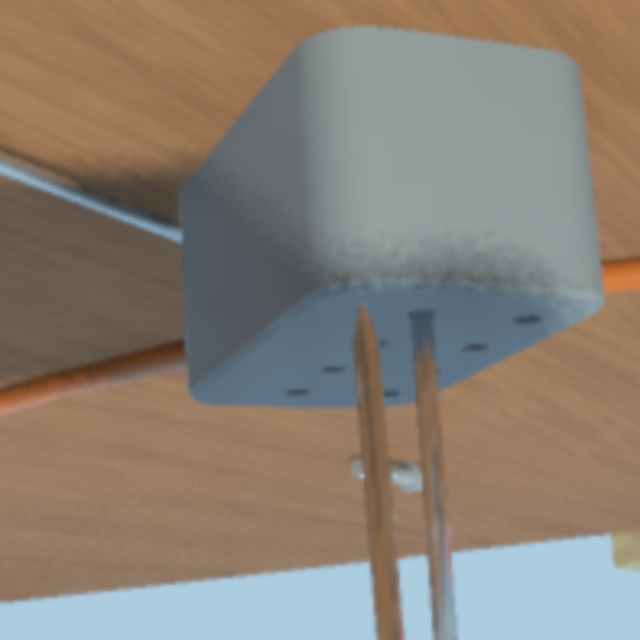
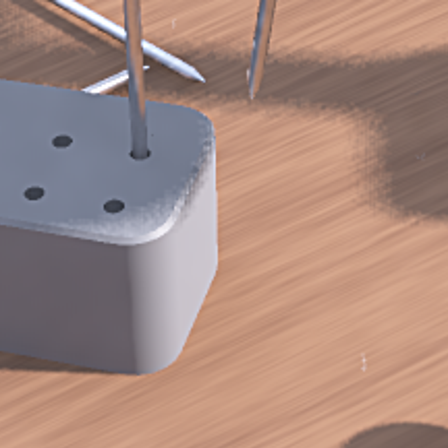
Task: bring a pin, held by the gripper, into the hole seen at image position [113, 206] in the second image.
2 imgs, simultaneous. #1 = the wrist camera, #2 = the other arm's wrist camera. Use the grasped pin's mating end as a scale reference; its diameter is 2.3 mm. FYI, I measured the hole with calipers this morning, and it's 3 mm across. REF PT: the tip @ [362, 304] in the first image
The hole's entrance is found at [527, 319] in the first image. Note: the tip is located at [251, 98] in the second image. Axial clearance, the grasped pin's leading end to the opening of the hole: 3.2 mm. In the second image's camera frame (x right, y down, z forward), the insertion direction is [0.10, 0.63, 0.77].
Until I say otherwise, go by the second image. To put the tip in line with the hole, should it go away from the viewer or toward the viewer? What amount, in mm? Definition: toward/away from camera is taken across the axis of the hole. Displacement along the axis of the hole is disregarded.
toward, 18.4 mm
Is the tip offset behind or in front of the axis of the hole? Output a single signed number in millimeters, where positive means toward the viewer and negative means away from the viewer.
-18.4
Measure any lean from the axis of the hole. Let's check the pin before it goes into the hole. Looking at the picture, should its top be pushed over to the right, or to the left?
Left
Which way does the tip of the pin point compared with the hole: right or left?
Left
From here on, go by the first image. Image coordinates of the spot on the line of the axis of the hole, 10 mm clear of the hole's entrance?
[536, 415]
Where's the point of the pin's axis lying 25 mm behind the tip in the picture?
[386, 586]
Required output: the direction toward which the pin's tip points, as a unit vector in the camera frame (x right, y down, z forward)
[-0.08, -0.97, 0.24]
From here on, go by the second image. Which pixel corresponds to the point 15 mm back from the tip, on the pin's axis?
[266, 9]
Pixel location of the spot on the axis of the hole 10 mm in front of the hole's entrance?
[109, 149]
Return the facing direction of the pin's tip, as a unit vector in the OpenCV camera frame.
[-0.03, 0.62, 0.78]
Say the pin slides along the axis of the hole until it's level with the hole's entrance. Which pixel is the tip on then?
[251, 116]
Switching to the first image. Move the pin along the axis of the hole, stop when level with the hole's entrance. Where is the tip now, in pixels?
[360, 269]
